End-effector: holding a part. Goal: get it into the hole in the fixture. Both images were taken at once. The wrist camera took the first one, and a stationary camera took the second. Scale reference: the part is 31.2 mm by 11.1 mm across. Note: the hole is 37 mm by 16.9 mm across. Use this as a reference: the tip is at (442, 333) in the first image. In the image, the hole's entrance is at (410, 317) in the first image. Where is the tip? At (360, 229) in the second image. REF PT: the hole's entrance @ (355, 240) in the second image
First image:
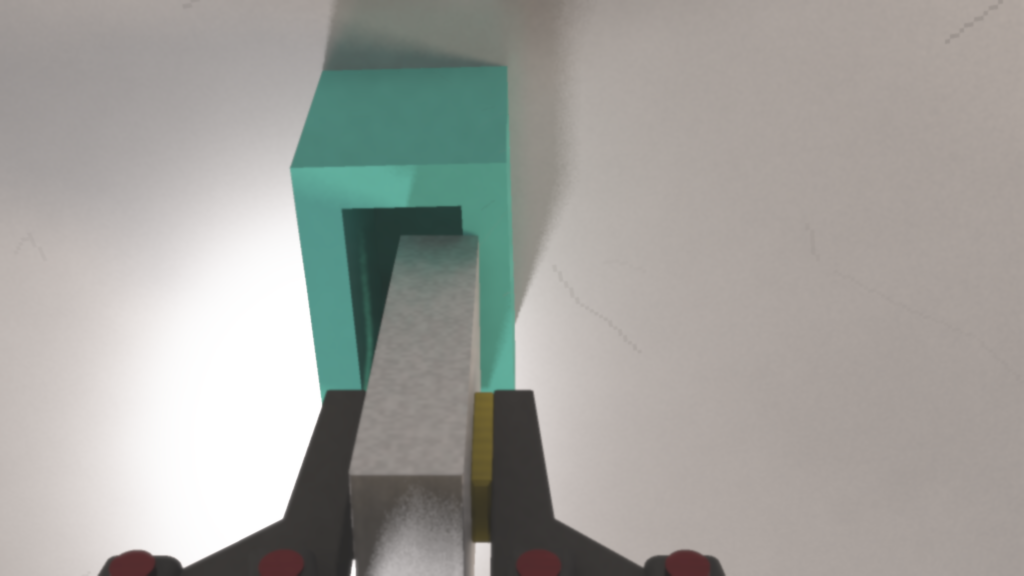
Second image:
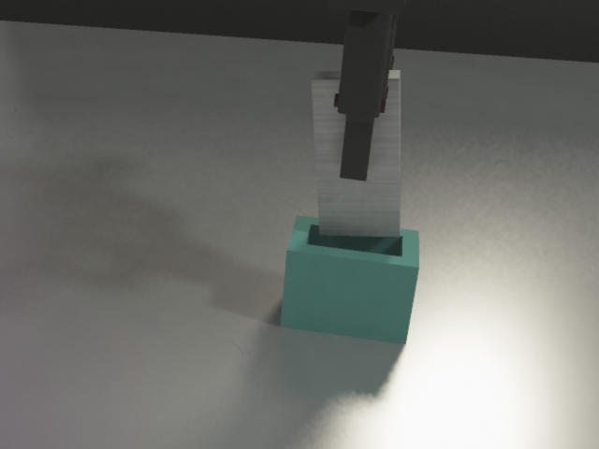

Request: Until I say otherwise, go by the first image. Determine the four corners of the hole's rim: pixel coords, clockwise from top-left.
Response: (341, 208), (461, 205), (472, 415), (364, 417)
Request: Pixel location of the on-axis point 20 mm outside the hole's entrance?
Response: (400, 398)
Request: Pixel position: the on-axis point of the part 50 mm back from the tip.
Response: (419, 531)
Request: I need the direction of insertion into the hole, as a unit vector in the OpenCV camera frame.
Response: [0.00, -0.53, 0.85]
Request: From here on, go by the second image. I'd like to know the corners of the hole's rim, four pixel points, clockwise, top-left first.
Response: (310, 224), (402, 236), (402, 256), (305, 244)
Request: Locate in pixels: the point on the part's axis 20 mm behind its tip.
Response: (359, 183)
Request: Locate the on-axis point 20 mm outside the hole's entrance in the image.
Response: (360, 194)
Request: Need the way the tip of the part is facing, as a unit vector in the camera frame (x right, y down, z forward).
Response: [0.06, 0.90, 0.44]
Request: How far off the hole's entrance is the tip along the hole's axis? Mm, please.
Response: 2.3 mm
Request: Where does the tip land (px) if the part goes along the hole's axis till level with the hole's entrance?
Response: (359, 234)
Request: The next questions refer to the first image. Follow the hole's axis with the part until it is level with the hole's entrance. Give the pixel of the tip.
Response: (442, 325)
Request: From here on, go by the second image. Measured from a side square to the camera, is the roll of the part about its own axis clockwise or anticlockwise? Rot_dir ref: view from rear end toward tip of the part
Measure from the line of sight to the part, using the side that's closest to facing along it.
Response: Clockwise
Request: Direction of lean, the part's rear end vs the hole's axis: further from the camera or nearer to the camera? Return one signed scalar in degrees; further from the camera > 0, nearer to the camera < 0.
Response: 0
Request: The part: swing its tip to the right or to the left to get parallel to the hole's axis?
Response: Left
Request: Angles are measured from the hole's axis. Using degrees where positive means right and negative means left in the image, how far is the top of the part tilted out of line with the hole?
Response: -8°
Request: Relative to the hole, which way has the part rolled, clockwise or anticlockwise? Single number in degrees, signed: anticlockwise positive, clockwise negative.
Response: -2
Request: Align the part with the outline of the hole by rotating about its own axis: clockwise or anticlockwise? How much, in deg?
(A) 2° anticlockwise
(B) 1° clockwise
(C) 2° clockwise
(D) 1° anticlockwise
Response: A
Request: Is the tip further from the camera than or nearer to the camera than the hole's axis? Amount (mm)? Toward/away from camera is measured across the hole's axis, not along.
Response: Further, 4.7 mm
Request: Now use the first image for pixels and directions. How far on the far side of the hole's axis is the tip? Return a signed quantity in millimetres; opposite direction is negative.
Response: 0.8
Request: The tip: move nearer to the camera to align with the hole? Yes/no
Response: Yes
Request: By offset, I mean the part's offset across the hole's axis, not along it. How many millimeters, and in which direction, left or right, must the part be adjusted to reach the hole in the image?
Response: 4.9 mm, left
